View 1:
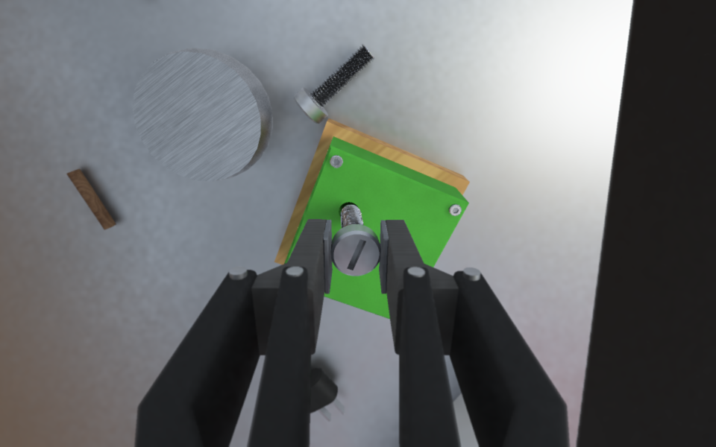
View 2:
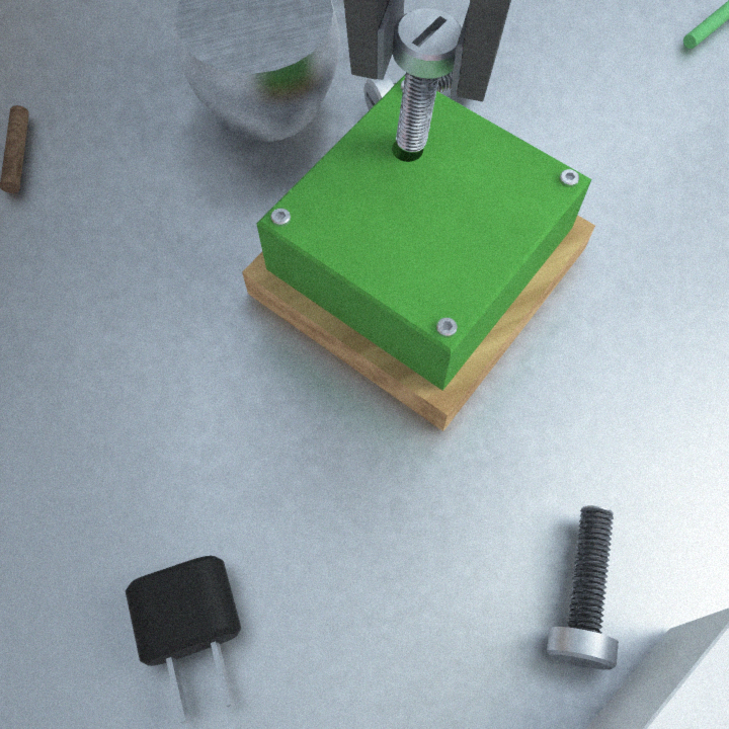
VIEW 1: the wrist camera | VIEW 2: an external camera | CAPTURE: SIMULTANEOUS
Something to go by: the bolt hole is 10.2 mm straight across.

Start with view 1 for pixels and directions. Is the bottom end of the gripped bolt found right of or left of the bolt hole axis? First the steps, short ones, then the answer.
Tip at (350, 213), bolt hole at (349, 211)
Gap along the axis ≈ 3.8 mm
Pushed straight in, it lands at (350, 211)
Its miss has a component of 1.8 px right
Scale that way ≈ 2.03 px/mm
Offset = 1.8 / 2.03 = 0.9 mm
So: right

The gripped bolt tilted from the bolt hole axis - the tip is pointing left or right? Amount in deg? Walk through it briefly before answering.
Tip at (350, 213)
30 mm back along its center line: (354, 239)
If it were straight, that would be at (349, 239)
The difference has a component of 4.7 px right
At about 2.45 px/mm, that's 4.7 / 2.45 = 1.9 mm
Its rear end leans asin(1.9 / 30) = 4° that way, so its tip points left
So: left, 4°

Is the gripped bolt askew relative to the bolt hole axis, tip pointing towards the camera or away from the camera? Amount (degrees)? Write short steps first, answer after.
Tip at (350, 213)
30 mm back along its center line: (354, 239)
If it were straight, that would be at (349, 239)
The difference has a component of 0.6 px towards the camera
At about 2.23 px/mm, that's 0.6 / 2.23 = 0.3 mm
Its rear end leans asin(0.3 / 30) = 1° that way, so its tip points away from the camera
So: away, 1°

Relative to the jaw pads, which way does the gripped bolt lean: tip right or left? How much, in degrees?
left, 4°
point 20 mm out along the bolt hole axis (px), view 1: (348, 227)
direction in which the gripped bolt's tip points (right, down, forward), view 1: [-0.08, -0.36, 0.93]
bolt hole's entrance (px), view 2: (407, 149)
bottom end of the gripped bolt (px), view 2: (411, 140)
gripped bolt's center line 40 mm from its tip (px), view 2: (427, 43)
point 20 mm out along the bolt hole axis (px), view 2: (410, 104)
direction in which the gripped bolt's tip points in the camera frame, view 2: [-0.06, 0.41, 0.91]
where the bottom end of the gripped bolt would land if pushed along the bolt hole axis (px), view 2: (410, 148)

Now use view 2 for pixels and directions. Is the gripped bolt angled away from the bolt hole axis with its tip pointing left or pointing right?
left

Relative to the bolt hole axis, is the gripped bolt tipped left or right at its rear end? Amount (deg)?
right, 4°
